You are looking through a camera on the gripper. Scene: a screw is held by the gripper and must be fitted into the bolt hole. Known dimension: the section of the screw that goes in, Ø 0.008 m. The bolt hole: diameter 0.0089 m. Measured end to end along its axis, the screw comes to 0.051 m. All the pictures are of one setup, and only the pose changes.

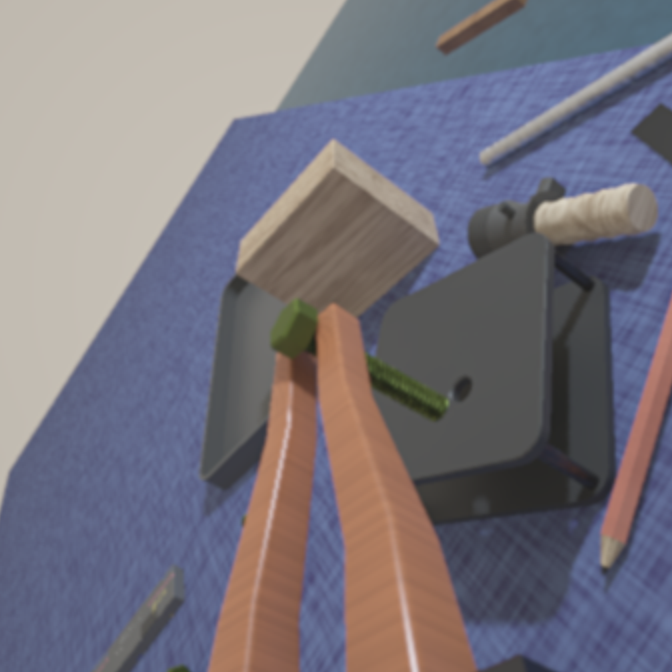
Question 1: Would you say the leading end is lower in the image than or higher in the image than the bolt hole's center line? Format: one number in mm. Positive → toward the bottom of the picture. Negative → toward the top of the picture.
+8.5
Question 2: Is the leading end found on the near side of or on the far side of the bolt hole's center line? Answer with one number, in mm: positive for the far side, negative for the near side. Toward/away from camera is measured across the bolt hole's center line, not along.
-32.5
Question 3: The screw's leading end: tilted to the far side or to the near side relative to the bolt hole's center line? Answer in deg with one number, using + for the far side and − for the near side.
-6
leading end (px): (439, 409)
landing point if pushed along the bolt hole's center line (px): (507, 450)

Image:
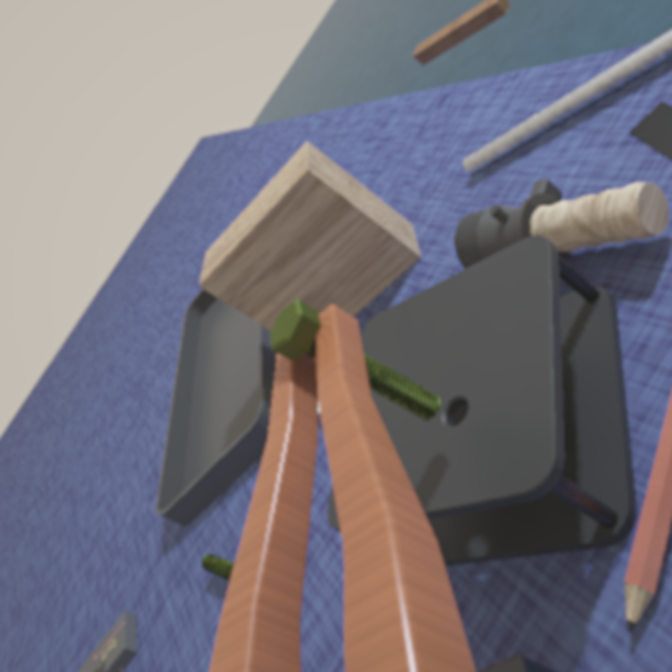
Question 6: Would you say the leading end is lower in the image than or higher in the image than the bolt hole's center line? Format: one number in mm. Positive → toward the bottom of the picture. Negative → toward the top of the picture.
+2.9
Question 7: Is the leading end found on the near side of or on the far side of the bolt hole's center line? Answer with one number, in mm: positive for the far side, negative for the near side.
-4.5
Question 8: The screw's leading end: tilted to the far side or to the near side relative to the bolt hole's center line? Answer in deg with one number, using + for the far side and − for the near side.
-1
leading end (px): (431, 408)
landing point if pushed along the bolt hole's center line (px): (458, 425)

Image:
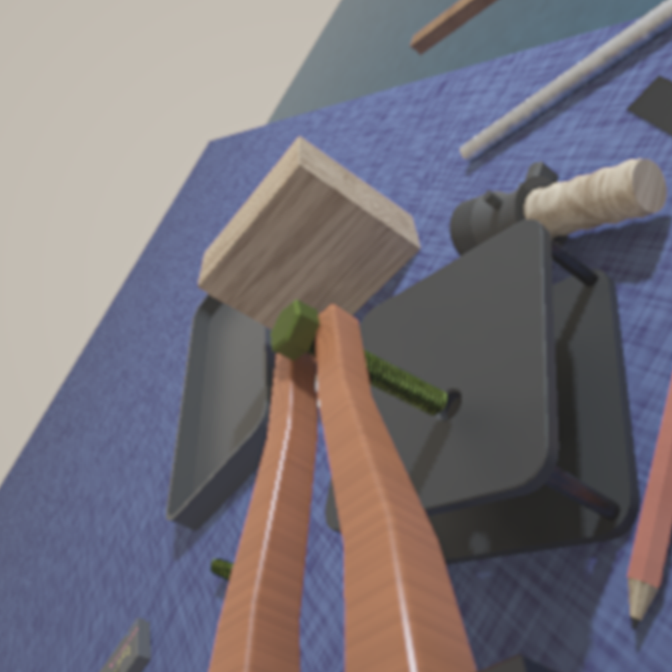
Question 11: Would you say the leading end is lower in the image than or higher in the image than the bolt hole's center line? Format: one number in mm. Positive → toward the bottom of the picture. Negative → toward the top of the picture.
+1.3
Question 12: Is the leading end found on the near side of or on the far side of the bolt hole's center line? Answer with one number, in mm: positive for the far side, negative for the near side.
-2.1
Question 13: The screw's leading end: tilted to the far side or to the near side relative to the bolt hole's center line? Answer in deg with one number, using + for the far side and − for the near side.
-2
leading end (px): (437, 403)
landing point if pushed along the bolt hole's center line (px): (450, 410)

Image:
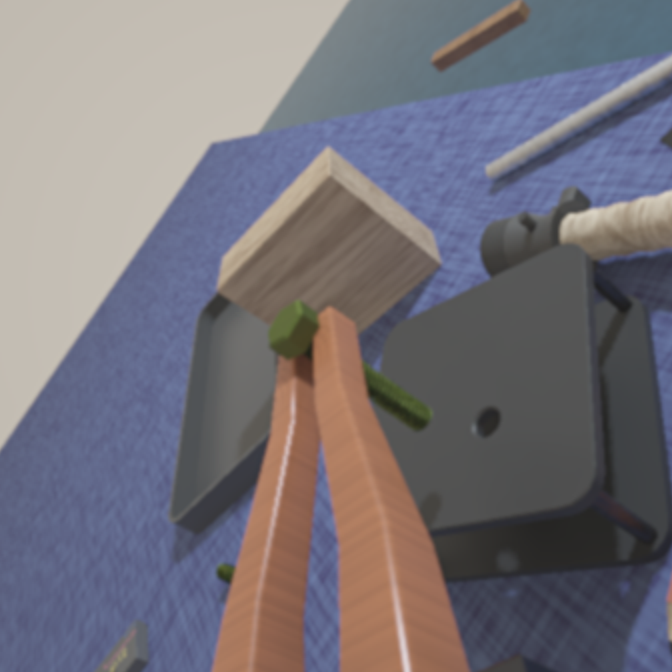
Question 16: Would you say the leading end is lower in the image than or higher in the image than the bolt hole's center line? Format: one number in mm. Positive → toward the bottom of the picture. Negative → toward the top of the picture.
+9.5
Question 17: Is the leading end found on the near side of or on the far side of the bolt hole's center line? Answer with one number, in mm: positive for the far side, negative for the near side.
+2.7
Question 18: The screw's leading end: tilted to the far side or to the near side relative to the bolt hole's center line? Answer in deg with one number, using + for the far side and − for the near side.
-1
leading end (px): (422, 419)
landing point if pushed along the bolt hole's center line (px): (462, 446)

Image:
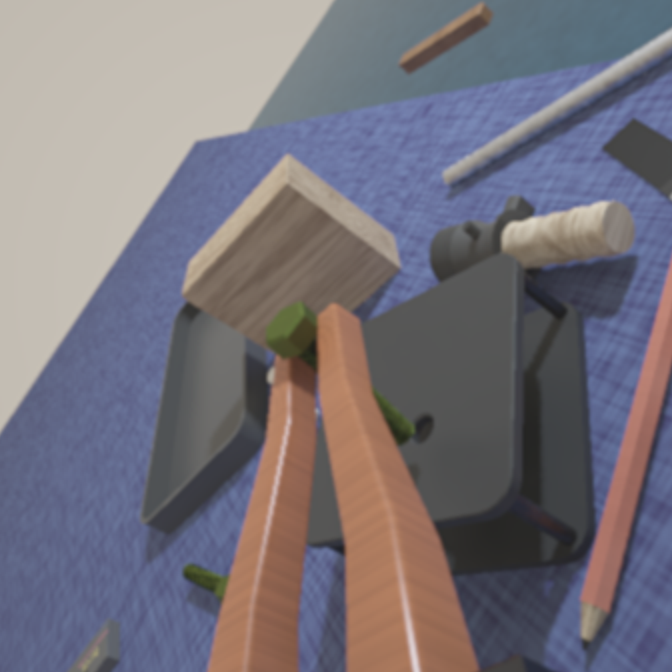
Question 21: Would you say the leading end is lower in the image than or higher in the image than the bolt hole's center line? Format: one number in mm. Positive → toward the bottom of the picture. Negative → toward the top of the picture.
+4.1
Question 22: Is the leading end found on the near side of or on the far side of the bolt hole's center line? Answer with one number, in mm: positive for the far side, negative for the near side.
-5.8
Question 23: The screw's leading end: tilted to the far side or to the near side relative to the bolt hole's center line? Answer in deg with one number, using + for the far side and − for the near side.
+2
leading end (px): (403, 434)
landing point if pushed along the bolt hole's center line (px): (424, 447)

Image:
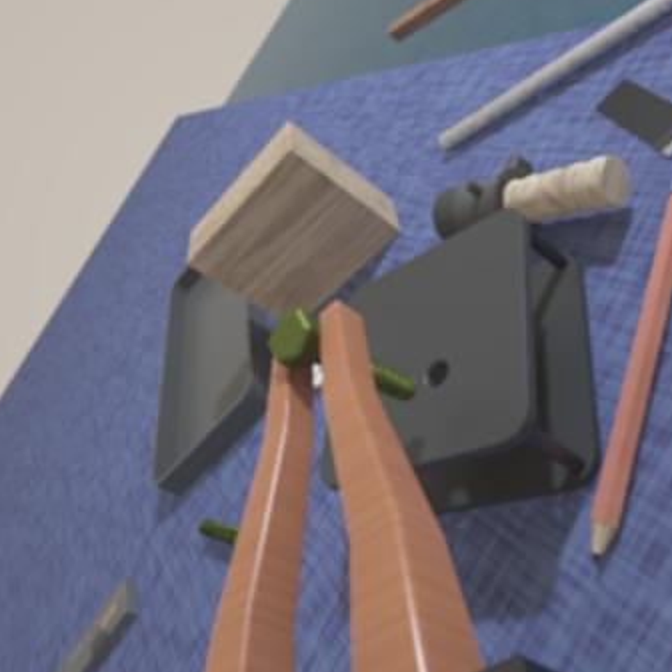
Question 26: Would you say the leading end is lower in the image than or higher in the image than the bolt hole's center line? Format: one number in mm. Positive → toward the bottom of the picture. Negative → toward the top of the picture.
+8.9
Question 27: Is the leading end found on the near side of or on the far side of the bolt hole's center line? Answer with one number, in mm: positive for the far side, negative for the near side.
-7.0
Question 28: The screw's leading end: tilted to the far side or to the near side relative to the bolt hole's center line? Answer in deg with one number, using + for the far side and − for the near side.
+14
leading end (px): (406, 389)
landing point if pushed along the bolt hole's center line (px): (433, 406)

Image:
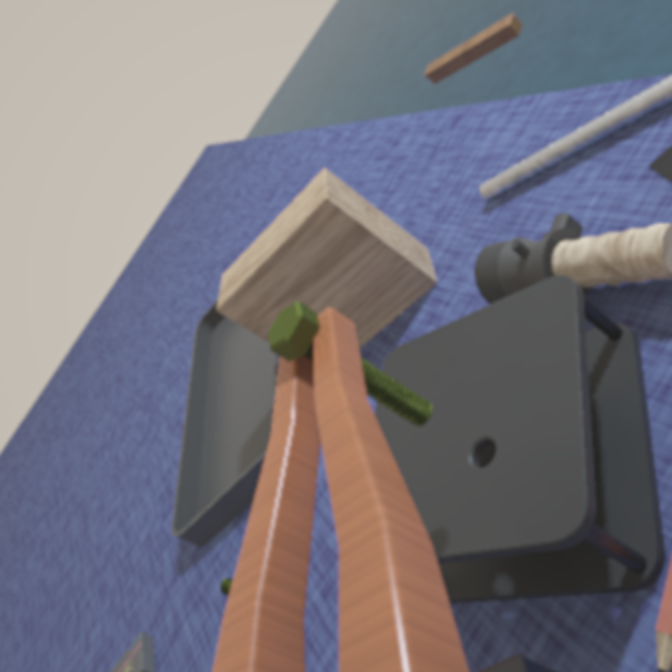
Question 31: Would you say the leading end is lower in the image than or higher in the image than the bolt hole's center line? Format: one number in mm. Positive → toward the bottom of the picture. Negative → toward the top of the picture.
0.0
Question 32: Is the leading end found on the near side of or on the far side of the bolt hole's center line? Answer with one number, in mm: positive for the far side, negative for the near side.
0.0
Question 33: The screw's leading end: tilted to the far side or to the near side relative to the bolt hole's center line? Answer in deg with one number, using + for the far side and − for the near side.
0
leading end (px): (423, 414)
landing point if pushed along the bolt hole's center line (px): (482, 452)

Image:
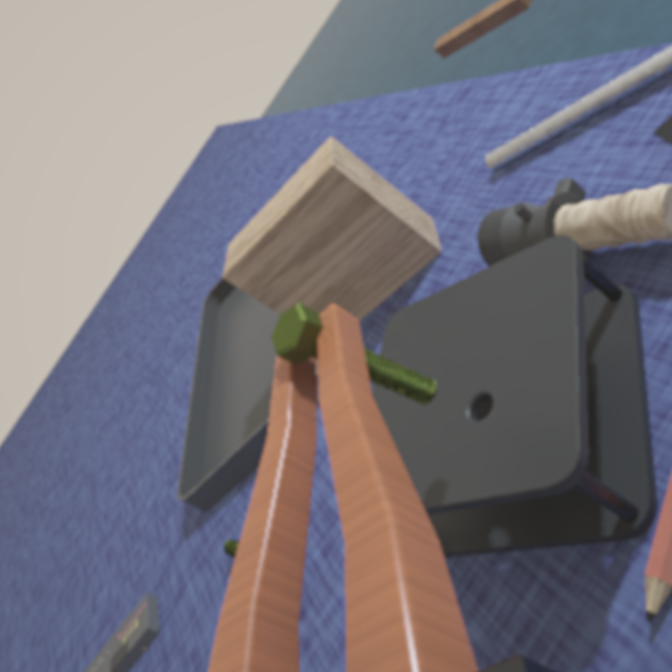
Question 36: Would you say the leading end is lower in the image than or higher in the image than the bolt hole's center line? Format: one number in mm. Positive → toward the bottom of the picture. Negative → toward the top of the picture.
+5.0
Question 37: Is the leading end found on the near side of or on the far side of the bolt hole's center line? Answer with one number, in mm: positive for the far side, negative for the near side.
-1.5
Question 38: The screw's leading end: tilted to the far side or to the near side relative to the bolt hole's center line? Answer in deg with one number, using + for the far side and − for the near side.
+7
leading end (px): (427, 392)
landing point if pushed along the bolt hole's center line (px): (473, 422)
